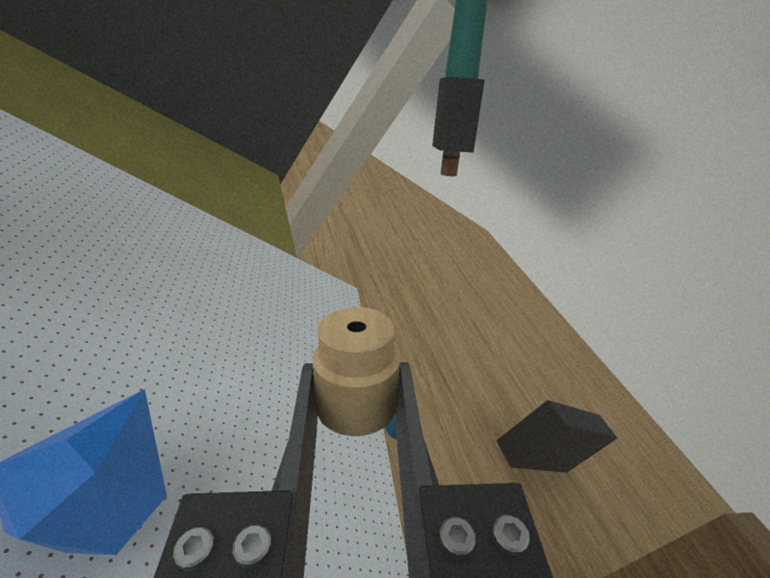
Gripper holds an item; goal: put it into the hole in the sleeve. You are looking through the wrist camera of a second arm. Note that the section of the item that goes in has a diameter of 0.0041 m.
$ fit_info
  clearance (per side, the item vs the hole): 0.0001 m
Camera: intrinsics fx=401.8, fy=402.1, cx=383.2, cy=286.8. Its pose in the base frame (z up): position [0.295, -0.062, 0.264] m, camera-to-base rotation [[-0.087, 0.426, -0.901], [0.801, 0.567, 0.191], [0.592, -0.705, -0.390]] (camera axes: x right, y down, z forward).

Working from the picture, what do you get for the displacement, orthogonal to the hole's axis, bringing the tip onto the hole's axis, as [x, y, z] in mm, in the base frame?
[27.3, -14.0, -11.7]
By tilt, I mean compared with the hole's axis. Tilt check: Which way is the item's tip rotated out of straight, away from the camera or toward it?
The tip is rotated 4° toward the camera.
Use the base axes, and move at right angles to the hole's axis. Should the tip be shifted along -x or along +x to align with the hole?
+x
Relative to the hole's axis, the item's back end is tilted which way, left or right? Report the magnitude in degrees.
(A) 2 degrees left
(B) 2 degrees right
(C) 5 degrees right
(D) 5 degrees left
B
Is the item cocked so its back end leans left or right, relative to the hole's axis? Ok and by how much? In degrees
Right, 2 degrees
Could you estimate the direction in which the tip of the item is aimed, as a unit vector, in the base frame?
[0.01, 0.54, -0.84]
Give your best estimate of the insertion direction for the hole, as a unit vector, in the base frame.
[-0.07, 0.56, -0.82]
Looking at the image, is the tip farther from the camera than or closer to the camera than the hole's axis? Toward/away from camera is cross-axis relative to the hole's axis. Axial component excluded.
Farther
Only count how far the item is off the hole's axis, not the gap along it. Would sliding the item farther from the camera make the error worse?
Yes
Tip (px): (448, 175)
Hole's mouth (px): (356, 326)
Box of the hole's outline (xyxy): [346, 321, 366, 332]
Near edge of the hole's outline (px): (355, 332)
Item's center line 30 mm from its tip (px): (468, 27)
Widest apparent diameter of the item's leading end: 17 px
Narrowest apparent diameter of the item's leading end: 3 px
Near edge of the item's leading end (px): (449, 176)
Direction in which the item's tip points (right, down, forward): [-0.07, 0.90, 0.42]
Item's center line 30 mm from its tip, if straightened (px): (465, 26)
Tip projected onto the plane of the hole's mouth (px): (437, 274)
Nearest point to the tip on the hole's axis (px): (356, 205)
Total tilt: 5 degrees
